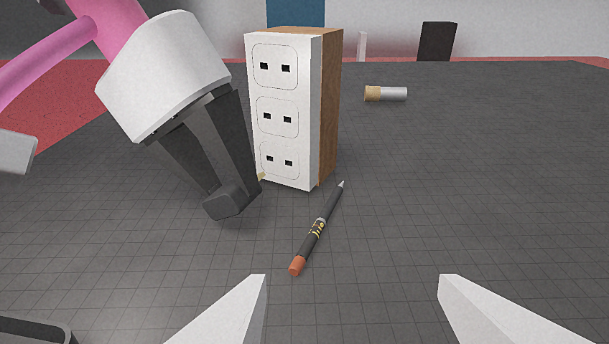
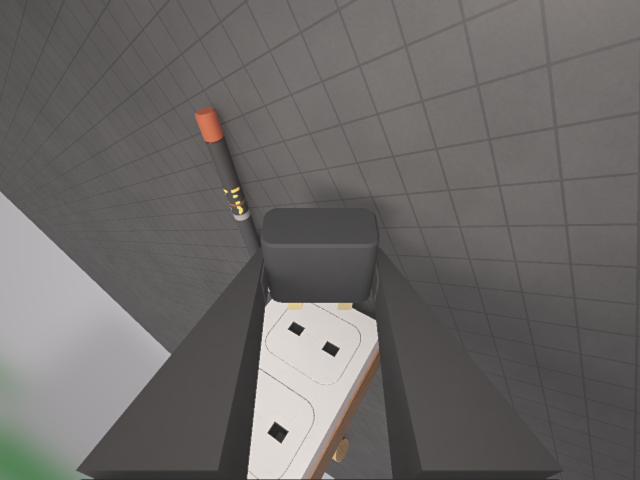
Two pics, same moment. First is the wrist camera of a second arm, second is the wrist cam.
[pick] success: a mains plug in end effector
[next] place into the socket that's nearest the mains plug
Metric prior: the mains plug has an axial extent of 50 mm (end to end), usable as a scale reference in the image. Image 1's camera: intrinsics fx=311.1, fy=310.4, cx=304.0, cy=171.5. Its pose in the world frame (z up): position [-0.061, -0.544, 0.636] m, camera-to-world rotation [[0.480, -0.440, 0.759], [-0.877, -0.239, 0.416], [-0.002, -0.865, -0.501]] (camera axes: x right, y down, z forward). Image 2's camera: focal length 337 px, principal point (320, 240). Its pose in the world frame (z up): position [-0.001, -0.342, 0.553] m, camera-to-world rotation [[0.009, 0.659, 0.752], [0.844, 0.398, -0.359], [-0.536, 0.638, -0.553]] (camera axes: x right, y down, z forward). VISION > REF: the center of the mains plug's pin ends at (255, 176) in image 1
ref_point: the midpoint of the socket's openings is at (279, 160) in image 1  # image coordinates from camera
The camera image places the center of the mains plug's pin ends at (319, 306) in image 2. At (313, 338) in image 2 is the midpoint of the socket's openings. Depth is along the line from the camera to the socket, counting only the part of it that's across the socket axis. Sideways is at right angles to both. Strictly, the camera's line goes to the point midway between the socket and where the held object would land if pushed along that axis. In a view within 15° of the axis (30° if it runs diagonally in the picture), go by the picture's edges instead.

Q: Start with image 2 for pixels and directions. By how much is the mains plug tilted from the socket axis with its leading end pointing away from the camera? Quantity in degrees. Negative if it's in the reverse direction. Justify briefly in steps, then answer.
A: If it were straight, the mains plug would be seen about 31° from end-on
It's seen about 34° from end-on
Its back end leans 34 - 31 = 3° further from the camera, so its leading end points nearer to the camera
Final answer: -3
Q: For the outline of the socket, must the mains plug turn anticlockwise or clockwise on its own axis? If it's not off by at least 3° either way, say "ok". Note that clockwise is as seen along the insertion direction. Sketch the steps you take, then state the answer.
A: Across its leading end, its midline runs from (288, 306) to (351, 306)
Matched to the socket, that would run from (294, 293) to (347, 321)
So it's rolled about 32° anticlockwise
Final answer: clockwise
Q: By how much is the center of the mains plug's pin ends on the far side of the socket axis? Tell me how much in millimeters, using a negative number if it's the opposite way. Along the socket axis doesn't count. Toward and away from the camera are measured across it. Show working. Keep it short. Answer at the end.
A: Image 2: leading end at (319, 306), socket at (313, 338)
Image 1: leading end at (255, 176), socket at (279, 160)
Let g be the gap along the axis, d the offset away from image 2's camera, and s the offset to the right in image 2
s ≈ 4.6 mm
In image 2 it looks 13.3 mm out along the axis: 0.44 g + 0.9 d - 0.03 s = 13.3
In image 1 it looks 26.6 mm out along the axis: 0.67 g + 0.1 d + 0.74 s = 26.6
Solving: g = 34.9 mm, d = -2.2 mm
Final answer: -2.2
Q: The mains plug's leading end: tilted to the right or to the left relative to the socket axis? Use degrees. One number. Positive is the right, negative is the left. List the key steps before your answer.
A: Leading end at (319, 306)
50 mm back along its center line: (319, 225)
If it were straight, that would be at (315, 230)
The difference has a component of 5.5 px to the right
At about 2.89 px/mm, that's 5.5 / 2.89 = 1.9 mm
Its back end leans asin(1.9 / 50) = 2° that way, so its leading end points to the left
Final answer: -2
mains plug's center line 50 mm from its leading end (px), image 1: (219, 208)
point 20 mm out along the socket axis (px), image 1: (268, 169)
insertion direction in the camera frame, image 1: [0.45, -0.45, 0.77]
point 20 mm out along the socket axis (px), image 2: (311, 320)
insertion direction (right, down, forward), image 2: [0.03, 0.67, 0.74]
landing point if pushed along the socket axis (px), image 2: (322, 341)
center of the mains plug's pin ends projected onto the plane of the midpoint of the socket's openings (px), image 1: (274, 160)
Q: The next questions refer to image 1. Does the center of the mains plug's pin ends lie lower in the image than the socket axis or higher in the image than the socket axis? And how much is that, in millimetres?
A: higher, 2.7 mm
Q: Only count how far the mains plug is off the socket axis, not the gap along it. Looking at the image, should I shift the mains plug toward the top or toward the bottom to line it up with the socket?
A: Shift it toward the bottom of the image.
